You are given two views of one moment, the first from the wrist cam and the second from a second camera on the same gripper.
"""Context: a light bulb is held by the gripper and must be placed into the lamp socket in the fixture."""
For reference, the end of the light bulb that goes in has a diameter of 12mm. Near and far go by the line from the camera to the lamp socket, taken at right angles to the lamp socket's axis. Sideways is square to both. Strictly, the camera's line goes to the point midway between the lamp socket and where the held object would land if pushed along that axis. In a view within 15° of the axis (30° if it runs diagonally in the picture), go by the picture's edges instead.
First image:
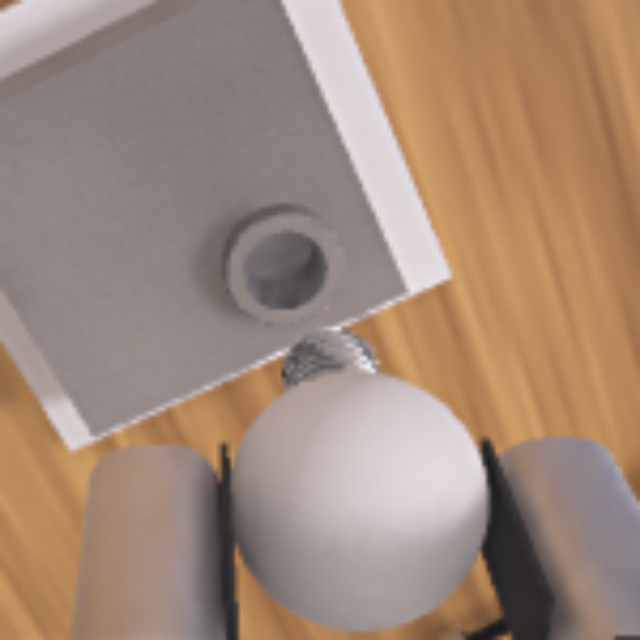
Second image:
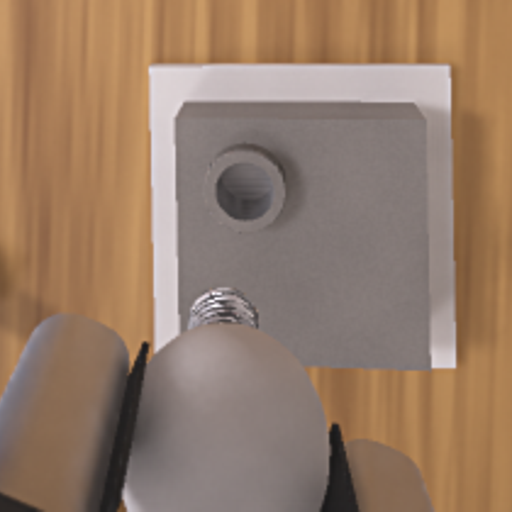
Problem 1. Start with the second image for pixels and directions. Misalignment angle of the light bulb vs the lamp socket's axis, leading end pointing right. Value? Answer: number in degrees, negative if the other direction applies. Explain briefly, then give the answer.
Leading end at (224, 320)
30 mm back along its center line: (223, 458)
If it were straight, that would be at (201, 459)
The difference has a component of 22.1 px right
At about 8.18 px/mm, that's 22.1 / 8.18 = 2.7 mm
Its tail end leans asin(2.7 / 30) = 5° that way, so its leading end points left
So: -5
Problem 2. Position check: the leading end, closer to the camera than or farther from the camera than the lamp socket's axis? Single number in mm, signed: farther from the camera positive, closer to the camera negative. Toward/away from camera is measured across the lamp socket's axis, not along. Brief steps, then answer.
The second image: leading end at (224, 320), lamp socket at (244, 191)
The first image: leading end at (328, 367), lamp socket at (285, 271)
Let g be the gap along the axis, d the offset away from the second image's camera, and s the offset to the right in the second image
s ≈ 0.1 mm
In the second image it looks 20.4 mm out along the axis: 0.37 g + 0.93 d = 20.4
In the first image it looks 13.0 mm out along the axis: 0.42 g - 0.9 d - 0.11 s = 13.0
Solving: g = 42.1 mm, d = 5.2 mm
So: 5.2
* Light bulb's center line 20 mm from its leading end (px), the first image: (347, 458)
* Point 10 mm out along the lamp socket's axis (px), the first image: (295, 297)
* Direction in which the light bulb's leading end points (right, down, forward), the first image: [-0.01, -0.48, 0.88]
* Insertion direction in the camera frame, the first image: [-0.10, -0.44, 0.89]
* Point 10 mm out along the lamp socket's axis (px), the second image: (241, 209)
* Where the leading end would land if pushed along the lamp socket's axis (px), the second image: (241, 214)
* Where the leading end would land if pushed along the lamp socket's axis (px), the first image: (276, 241)
